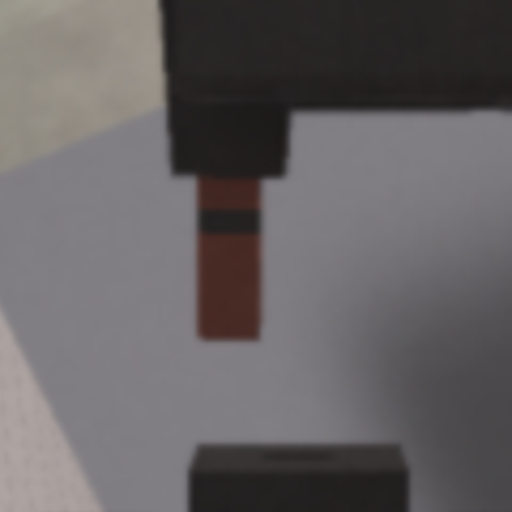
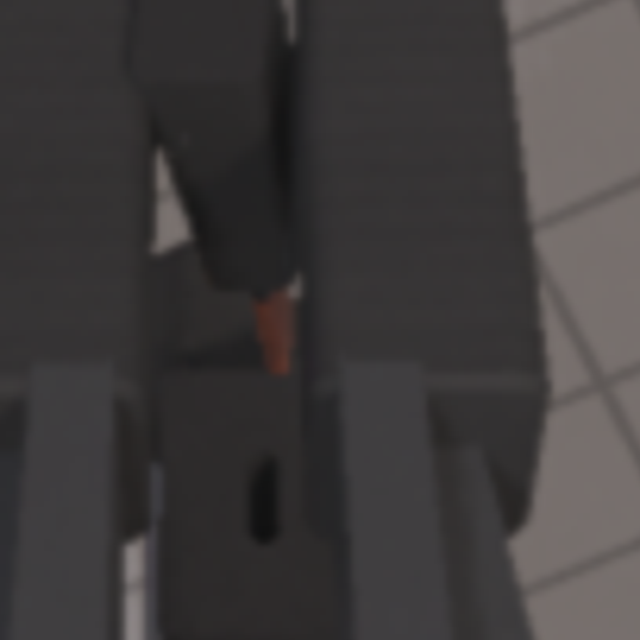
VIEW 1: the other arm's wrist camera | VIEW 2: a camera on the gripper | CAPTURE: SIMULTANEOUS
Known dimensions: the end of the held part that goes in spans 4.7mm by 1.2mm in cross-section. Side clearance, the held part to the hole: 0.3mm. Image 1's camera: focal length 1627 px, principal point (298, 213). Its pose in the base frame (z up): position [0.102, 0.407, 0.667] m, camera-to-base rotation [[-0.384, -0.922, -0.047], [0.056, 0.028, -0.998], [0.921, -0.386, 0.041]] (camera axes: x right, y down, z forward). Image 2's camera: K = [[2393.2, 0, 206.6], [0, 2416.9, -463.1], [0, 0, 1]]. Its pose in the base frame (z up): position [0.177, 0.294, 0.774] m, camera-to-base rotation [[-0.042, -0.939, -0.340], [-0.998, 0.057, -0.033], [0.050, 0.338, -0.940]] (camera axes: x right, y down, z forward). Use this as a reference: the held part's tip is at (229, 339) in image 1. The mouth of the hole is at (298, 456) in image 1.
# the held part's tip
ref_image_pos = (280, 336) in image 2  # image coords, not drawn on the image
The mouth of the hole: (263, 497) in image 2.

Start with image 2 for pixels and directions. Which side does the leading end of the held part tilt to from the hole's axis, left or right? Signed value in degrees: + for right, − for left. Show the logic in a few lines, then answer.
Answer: Leading end at (280, 336)
30 mm back along its center line: (212, 15)
If it were straight, that would be at (281, 6)
The difference has a component of 69.3 px left
At about 21.16 px/mm, that's 69.3 / 21.16 = 3.3 mm
Its tail end leans asin(3.3 / 30) = 6° that way, so its leading end points right
Answer: +6

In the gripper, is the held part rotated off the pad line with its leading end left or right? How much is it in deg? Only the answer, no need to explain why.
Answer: 7° right

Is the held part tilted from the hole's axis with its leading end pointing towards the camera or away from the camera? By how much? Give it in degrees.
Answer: 1° away

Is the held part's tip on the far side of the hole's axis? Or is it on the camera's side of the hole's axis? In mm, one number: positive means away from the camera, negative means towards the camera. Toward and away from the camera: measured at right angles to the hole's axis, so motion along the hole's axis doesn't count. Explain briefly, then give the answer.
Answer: Image 2: leading end at (280, 336), hole at (263, 497)
Image 1: leading end at (229, 339), hole at (298, 456)
Let g be the gap along the axis, d the offset away from image 2's camera, and s the offset to the right in image 2
s ≈ 1.0 mm
In image 2 it looks 8.3 mm out along the axis: 0.44 g + 0.9 d - 0.01 s = 8.3
In image 1 it looks 8.5 mm out along the axis: 0.98 g + 0.18 s = 8.5
Solving: g = 8.5 mm, d = 5.1 mm
Answer: +5.1

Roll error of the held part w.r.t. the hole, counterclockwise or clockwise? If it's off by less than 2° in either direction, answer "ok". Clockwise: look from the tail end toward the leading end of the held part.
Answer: Clockwise
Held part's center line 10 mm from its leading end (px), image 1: (229, 204)
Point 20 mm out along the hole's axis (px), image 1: (298, 181)
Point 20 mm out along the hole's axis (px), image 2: (261, 311)
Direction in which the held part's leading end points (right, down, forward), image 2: [0.13, 0.72, 0.68]
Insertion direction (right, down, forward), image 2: [0.02, 0.74, 0.68]
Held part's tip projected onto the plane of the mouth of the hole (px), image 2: (280, 411)
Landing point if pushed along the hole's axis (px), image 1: (229, 453)

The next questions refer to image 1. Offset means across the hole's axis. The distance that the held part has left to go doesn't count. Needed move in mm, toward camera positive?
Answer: 1.2 mm
